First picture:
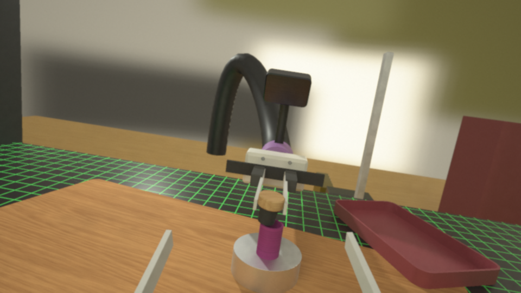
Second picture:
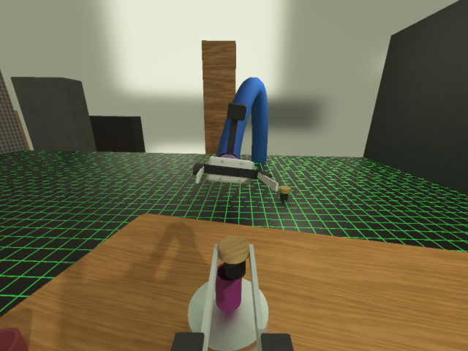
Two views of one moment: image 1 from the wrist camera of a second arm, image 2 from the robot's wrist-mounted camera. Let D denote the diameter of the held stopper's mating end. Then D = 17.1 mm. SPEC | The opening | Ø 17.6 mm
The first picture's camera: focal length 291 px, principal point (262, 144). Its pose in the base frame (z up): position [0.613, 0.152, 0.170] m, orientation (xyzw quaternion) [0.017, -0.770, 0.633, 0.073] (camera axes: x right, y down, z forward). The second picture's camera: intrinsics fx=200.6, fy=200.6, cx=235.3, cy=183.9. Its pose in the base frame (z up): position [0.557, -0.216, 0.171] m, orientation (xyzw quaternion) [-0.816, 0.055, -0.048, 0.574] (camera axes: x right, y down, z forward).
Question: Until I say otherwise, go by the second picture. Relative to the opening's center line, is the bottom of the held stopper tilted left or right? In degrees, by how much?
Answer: 5 deg right

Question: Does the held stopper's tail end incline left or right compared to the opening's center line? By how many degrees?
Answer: 5 deg left

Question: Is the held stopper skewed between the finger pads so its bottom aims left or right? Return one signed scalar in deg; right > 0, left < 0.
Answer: 5

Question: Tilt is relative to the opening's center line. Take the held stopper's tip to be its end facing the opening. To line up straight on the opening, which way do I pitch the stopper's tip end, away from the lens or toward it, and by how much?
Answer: Away from the lens, 4°

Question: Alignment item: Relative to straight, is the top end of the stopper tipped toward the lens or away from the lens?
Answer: The top end is tipped 4° away from the lens.

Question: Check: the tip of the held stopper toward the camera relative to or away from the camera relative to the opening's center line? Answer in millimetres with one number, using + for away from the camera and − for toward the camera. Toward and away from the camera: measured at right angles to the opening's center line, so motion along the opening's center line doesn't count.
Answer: -1

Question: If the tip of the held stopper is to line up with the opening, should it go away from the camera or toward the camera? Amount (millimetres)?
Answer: 1 mm away
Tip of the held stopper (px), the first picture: (266, 221)
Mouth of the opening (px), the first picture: (272, 223)
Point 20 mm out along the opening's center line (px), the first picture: (275, 203)
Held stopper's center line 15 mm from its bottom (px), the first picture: (269, 206)
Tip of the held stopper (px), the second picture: (235, 272)
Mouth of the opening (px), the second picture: (228, 271)
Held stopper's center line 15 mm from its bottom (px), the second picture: (234, 255)
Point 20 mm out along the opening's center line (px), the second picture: (228, 250)
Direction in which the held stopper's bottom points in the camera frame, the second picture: [0.08, 0.96, 0.28]
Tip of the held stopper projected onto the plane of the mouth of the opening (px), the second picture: (235, 273)
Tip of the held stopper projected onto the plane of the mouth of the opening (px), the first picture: (265, 222)
